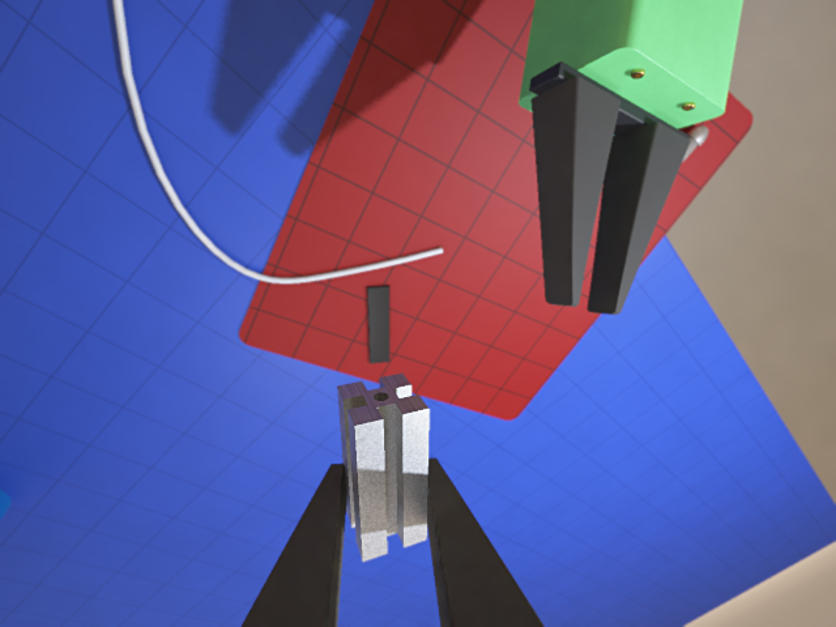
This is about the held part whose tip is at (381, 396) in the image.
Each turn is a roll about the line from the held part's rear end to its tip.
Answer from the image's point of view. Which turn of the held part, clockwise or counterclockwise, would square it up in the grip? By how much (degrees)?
17 deg clockwise

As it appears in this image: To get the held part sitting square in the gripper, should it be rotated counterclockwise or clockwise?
clockwise
